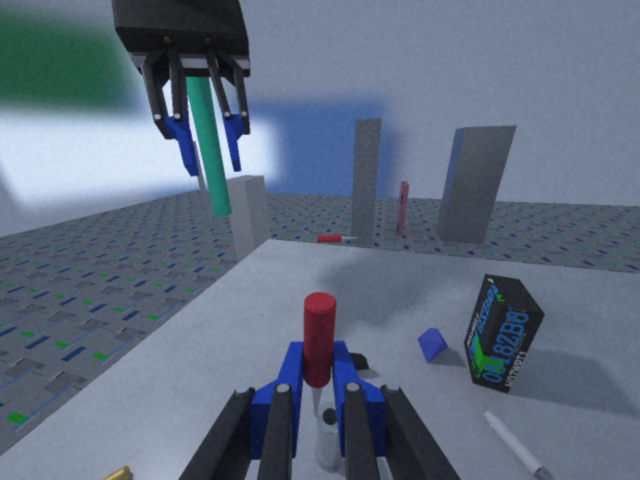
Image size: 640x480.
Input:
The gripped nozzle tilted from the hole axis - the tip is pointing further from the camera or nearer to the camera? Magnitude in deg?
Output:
0°
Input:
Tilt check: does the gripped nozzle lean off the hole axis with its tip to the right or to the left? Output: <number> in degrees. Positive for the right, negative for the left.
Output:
-3
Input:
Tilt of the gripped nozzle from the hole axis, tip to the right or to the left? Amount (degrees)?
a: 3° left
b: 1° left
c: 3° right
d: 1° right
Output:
a
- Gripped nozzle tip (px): (315, 415)
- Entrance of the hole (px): (330, 416)
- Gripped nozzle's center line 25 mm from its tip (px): (316, 389)
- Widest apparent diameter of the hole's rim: 17 px
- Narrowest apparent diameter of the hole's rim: 15 px
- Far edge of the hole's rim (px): (329, 407)
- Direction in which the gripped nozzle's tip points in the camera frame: [-0.03, 0.92, 0.39]
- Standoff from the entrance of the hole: 0.2 mm
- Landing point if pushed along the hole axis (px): (315, 415)
